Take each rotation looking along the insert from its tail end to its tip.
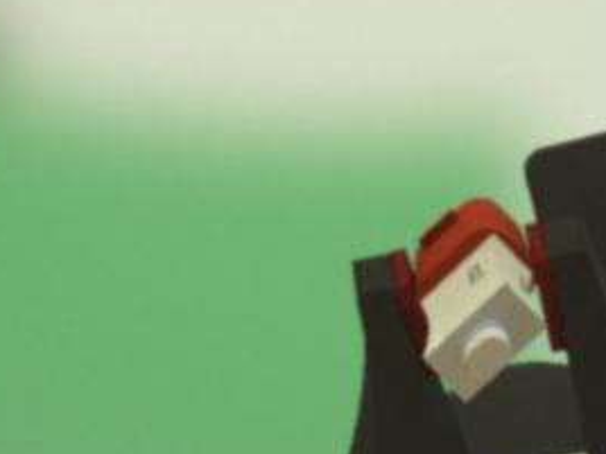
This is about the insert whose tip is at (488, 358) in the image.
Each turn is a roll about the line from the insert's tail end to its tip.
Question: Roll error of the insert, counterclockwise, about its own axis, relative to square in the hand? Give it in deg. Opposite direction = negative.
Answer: -32
